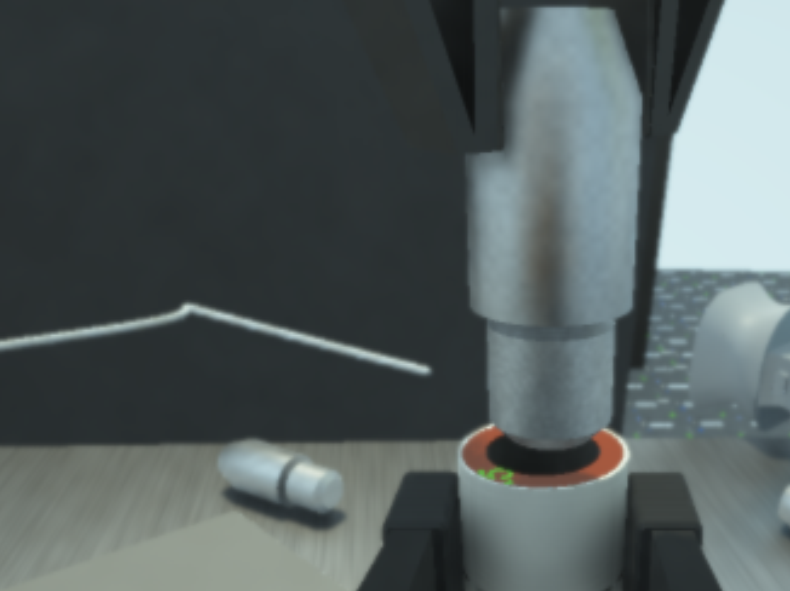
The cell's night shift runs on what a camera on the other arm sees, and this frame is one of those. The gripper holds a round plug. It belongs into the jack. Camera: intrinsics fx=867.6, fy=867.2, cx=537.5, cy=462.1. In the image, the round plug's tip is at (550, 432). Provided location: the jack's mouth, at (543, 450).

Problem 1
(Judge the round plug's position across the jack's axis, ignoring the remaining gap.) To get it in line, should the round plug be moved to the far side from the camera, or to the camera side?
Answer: To the far side from the camera, 8 mm.
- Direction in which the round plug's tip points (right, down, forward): [0.00, 0.90, 0.43]
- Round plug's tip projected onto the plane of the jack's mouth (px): (550, 482)
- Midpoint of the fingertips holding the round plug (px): (549, 140)
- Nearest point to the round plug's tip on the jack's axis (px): (542, 403)
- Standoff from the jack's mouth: 6 mm
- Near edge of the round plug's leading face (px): (550, 449)
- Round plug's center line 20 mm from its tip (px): (551, 242)
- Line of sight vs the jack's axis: 65°
